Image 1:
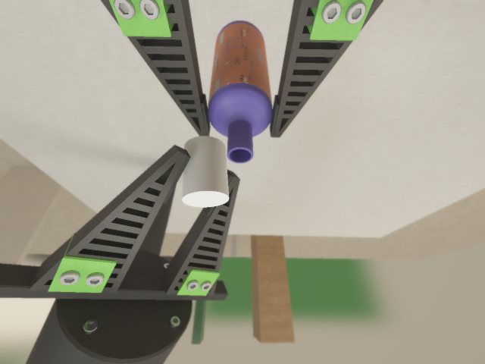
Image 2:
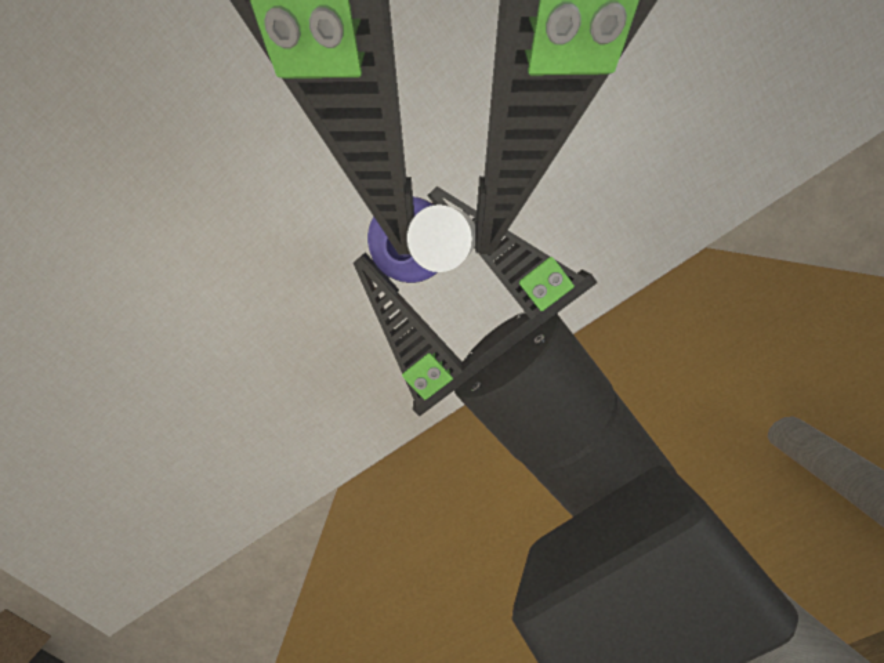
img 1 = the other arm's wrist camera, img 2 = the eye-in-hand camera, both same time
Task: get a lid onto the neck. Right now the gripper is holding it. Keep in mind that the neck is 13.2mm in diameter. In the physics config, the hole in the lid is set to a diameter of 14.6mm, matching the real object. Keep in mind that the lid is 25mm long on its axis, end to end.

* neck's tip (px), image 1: (240, 156)
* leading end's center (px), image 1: (205, 148)
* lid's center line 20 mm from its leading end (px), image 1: (205, 188)
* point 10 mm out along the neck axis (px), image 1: (240, 173)
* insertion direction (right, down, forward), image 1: [-0.01, -0.87, 0.50]
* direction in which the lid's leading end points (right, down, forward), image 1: [-0.09, -0.90, 0.42]
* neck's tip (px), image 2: (400, 246)
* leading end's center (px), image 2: (450, 236)
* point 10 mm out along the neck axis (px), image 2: (396, 248)
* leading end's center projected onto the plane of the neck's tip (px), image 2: (450, 235)
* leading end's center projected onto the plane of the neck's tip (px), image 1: (205, 144)

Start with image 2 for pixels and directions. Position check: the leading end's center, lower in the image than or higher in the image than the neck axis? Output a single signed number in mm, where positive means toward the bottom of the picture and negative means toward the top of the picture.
-3.6

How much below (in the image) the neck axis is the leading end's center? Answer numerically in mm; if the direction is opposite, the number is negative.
-3.6

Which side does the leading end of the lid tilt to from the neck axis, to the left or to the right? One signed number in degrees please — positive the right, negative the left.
+7.2

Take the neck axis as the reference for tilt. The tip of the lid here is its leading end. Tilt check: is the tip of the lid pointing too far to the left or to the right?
right
